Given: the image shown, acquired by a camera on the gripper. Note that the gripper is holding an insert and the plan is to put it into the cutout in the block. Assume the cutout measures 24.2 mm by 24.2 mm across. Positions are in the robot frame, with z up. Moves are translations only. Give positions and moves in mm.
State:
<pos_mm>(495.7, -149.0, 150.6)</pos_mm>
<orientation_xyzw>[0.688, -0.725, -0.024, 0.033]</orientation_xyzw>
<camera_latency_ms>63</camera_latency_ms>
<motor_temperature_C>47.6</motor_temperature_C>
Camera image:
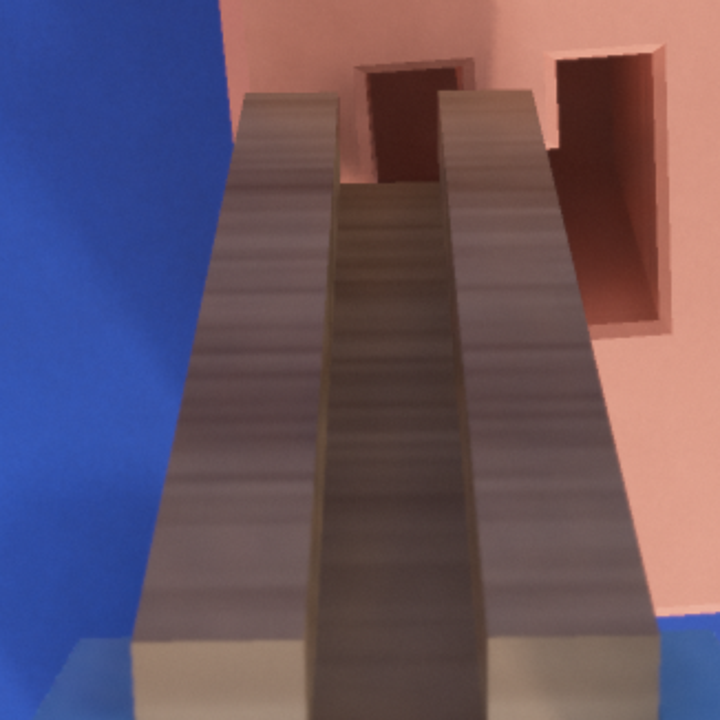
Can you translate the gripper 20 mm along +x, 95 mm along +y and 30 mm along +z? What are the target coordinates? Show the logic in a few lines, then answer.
Now at (495.7, -149.0, 150.6)
Move by (20.0, 95.0, 30.0)
x: 495.7 + 20.0 = 515.7
y: -149.0 + 95.0 = -54.0
z: 150.6 + 30.0 = 180.6
=> (515.7, -54.0, 180.6)

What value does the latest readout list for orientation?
[0.688, -0.725, -0.024, 0.033]
